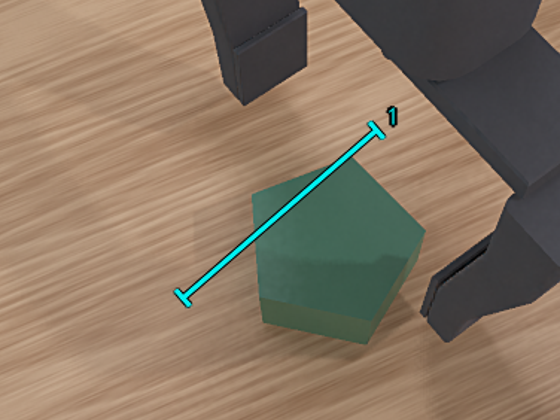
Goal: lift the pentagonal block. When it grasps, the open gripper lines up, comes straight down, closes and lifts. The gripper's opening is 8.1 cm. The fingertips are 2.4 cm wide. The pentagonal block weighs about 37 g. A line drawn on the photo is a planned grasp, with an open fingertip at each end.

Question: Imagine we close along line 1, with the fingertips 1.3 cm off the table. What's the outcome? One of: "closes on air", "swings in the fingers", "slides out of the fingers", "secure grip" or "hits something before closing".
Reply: secure grip
